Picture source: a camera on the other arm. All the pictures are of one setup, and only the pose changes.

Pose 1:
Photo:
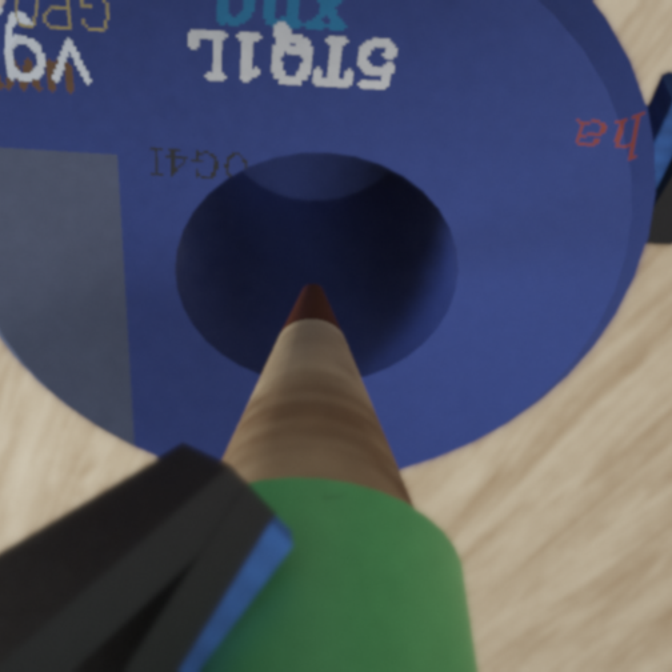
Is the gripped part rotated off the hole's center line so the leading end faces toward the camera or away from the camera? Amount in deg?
0°
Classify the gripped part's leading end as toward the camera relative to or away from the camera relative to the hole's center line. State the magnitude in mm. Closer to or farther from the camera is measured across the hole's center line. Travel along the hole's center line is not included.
0.0 mm
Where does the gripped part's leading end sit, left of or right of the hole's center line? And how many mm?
0.0 mm
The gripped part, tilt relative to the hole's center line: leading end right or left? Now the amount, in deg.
0°
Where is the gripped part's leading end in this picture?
(312, 292)
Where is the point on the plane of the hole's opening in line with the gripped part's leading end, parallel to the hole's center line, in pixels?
(313, 280)
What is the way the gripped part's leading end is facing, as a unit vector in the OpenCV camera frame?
[0.12, -0.62, 0.77]

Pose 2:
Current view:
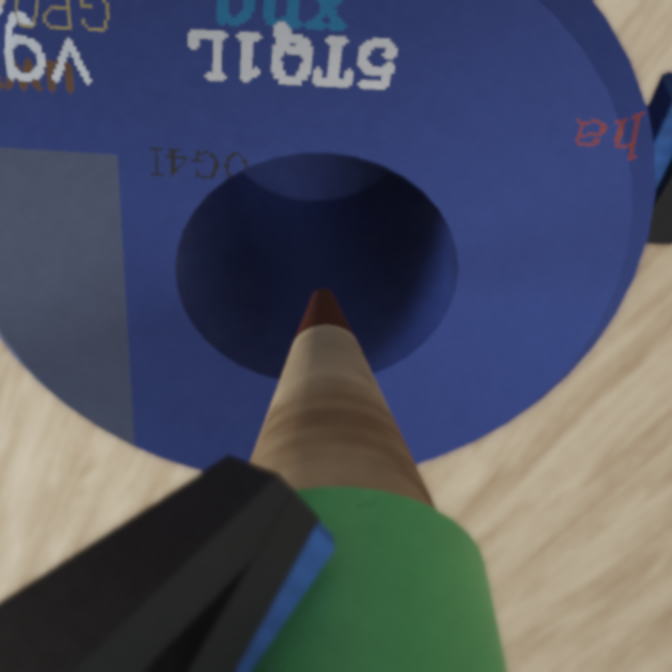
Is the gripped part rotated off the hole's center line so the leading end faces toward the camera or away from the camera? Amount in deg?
Toward, 1°
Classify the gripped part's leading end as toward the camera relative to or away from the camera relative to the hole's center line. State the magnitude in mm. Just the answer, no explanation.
Away, 1.6 mm
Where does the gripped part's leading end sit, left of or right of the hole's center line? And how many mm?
Right, 0.9 mm
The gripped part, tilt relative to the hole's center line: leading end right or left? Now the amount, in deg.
Left, 2°
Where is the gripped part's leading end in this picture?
(322, 296)
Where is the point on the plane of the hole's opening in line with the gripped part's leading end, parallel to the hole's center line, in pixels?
(322, 295)
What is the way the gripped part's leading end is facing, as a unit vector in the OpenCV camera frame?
[0.09, -0.64, 0.76]

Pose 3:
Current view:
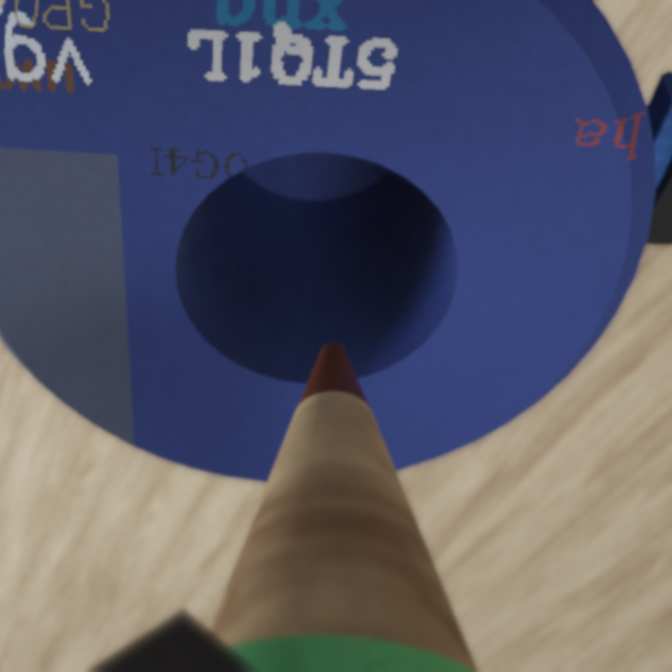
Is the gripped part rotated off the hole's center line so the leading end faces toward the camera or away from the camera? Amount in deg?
0°
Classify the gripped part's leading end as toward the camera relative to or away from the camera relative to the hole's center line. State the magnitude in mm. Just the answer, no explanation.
Toward, 1.9 mm
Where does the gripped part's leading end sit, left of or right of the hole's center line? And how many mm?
Right, 1.6 mm
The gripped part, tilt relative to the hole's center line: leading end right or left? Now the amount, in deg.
0°
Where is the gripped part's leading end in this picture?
(333, 352)
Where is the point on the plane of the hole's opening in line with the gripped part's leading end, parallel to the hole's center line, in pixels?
(332, 261)
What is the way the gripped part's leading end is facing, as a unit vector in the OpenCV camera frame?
[0.12, -0.62, 0.77]

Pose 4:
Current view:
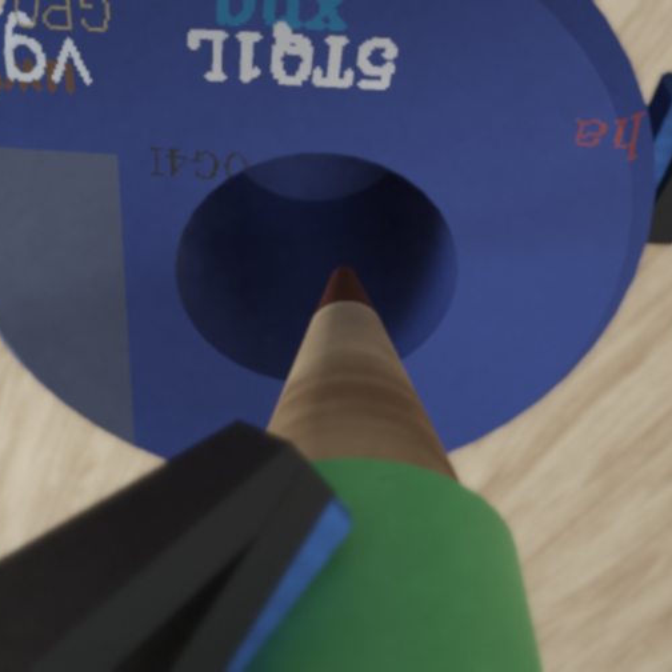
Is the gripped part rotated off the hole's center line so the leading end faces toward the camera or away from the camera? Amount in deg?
0°
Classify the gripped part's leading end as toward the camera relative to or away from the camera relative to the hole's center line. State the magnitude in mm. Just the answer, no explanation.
Toward, 1.7 mm
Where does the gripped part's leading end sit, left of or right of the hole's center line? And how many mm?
Right, 2.6 mm
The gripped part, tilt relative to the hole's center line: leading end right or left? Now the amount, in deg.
0°
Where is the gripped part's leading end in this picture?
(343, 275)
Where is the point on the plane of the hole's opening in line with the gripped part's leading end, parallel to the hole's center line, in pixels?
(343, 263)
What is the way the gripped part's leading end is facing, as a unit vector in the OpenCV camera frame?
[0.12, -0.63, 0.77]

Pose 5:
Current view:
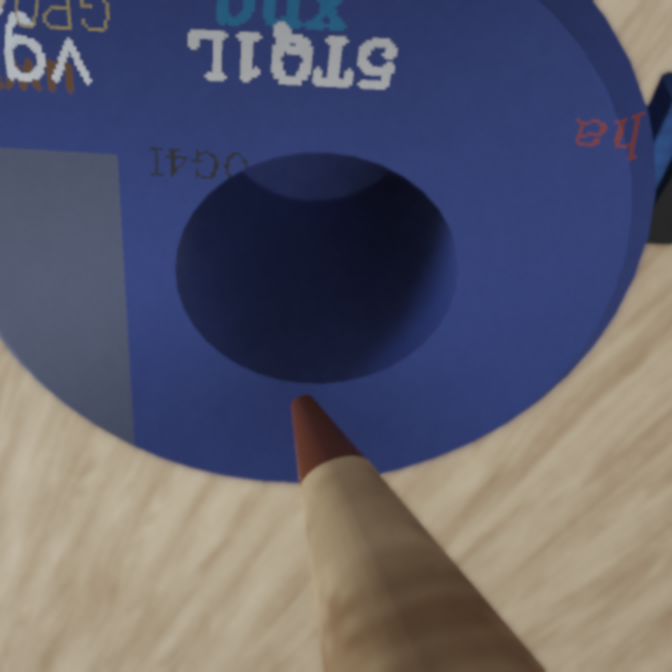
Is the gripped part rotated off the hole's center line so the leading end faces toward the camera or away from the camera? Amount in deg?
Toward, 9°
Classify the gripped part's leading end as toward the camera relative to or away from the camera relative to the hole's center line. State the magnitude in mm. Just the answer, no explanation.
Away, 1.9 mm
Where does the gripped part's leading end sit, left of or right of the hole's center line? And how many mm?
Left, 0.6 mm
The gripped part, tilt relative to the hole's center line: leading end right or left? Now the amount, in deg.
Left, 21°
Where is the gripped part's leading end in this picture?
(302, 402)
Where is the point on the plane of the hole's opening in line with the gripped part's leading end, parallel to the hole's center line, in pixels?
(305, 298)
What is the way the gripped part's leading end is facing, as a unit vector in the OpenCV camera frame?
[-0.24, -0.70, 0.67]
